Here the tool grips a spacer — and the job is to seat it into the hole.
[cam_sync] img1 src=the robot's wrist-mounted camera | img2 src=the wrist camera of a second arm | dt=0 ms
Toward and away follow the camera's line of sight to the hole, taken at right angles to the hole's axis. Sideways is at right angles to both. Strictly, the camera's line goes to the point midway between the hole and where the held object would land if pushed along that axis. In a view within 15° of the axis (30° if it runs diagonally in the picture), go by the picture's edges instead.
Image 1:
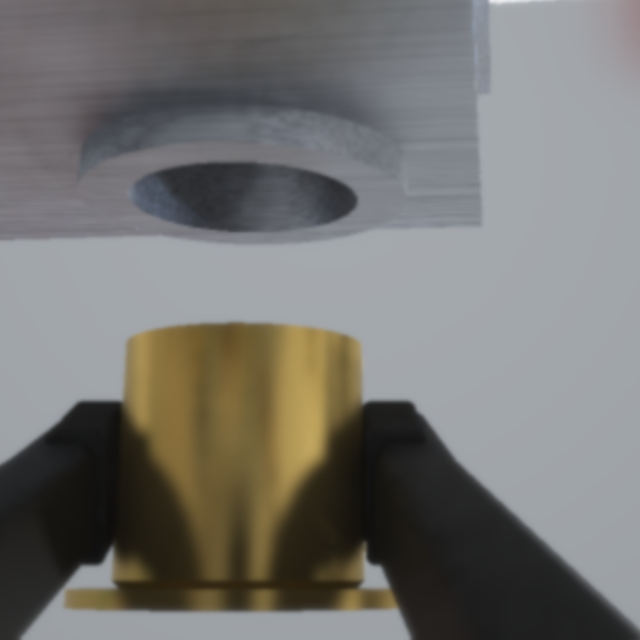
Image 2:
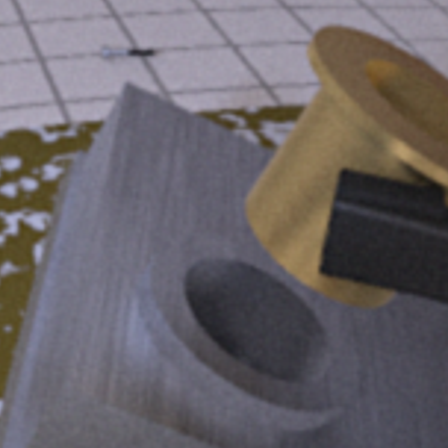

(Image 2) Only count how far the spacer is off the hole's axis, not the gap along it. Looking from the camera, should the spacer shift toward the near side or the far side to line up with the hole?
Far side
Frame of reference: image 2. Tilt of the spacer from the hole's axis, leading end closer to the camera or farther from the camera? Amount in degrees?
farther, 1°
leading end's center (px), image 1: [244, 346]
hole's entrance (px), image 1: [243, 200]
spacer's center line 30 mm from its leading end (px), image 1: [238, 604]
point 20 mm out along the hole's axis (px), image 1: [238, 351]
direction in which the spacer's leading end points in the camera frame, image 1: [0.00, -0.94, 0.35]
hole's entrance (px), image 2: [259, 317]
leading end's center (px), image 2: [322, 243]
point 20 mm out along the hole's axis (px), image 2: [319, 235]
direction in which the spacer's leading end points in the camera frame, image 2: [-0.42, 0.61, 0.67]
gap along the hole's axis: 0.020 m
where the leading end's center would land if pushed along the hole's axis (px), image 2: [263, 322]
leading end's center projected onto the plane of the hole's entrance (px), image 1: [250, 198]
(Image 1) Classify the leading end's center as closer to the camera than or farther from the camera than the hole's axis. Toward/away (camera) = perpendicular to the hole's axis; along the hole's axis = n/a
closer
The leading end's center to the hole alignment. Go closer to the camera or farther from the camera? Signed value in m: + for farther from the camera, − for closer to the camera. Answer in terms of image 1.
+0.001
